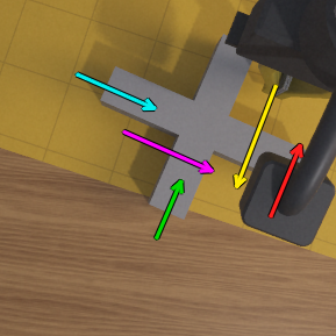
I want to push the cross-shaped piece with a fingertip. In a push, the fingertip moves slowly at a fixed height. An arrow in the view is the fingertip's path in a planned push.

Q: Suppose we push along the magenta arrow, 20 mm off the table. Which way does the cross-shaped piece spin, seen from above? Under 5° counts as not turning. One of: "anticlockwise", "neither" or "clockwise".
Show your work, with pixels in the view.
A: The push goes from (124, 132) to (211, 170).
In the view, it goes mostly right.
The center of mass is at (201, 127).
The push's line passes below the center of mass.
Pushing right, below the center of mass, turns it counterclockwise.
Answer: anticlockwise
